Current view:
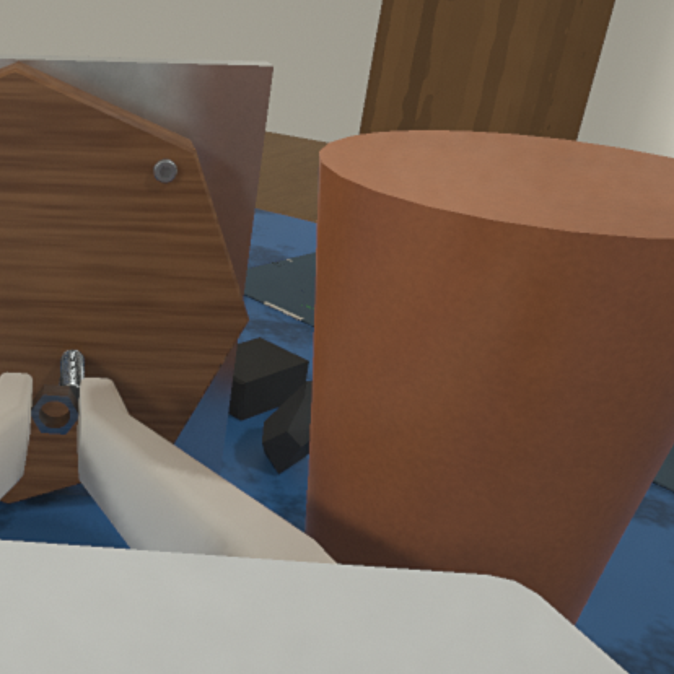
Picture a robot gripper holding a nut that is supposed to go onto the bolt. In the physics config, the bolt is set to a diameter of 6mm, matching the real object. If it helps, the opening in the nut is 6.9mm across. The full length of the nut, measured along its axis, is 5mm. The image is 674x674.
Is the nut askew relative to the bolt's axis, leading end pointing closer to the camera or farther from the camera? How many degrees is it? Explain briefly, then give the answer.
If it were straight, the nut would be seen about 30° from end-on
It's seen about 30° from end-on
Its back end leans 30 - 30 = 0°
Answer: 0°
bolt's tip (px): [71, 395]
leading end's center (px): [55, 403]
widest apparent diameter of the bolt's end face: 25 px
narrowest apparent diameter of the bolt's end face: 22 px
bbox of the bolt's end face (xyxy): [59, 384, 84, 407]
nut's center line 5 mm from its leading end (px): [54, 414]
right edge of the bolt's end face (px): [84, 396]
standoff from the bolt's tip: 2.3 mm
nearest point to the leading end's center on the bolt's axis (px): [71, 400]
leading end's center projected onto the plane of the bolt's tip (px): [55, 398]
